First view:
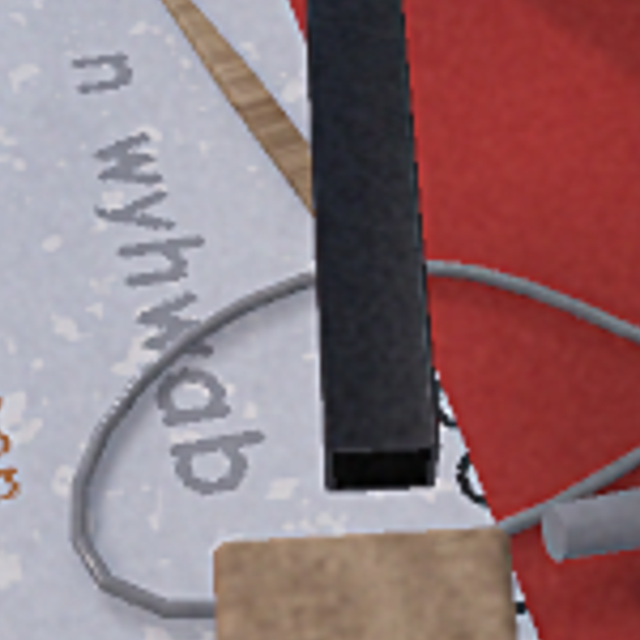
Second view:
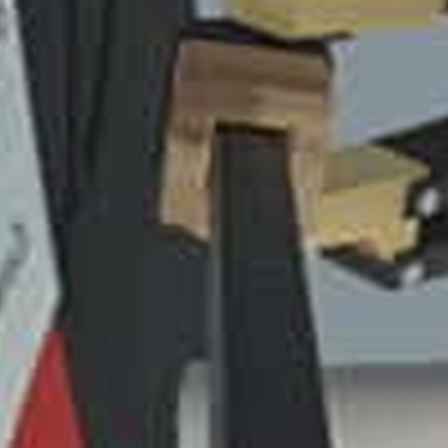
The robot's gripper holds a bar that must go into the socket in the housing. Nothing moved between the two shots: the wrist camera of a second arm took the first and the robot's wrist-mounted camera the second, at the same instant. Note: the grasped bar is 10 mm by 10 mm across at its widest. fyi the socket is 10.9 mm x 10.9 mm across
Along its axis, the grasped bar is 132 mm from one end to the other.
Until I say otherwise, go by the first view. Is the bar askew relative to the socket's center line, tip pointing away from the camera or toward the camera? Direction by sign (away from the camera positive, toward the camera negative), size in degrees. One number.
0

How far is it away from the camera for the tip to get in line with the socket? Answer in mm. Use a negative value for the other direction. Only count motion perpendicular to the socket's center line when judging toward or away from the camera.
-0.6

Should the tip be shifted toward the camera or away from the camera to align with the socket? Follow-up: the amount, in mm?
toward, 0.6 mm

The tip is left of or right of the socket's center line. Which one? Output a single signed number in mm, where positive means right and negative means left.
2.4

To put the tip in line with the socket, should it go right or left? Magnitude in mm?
left, 2.4 mm
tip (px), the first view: (381, 469)
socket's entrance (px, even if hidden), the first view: (360, 578)
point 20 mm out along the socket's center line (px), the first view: (347, 369)
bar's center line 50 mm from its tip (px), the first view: (354, 35)
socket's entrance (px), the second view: (246, 160)
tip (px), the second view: (247, 168)
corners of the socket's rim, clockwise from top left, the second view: (215, 121), (288, 130), (277, 199), (205, 190)
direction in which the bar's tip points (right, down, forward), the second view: [-0.09, -0.49, 0.87]
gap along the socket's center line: 10.2 mm
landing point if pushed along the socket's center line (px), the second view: (245, 144)
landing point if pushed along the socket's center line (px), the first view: (388, 579)
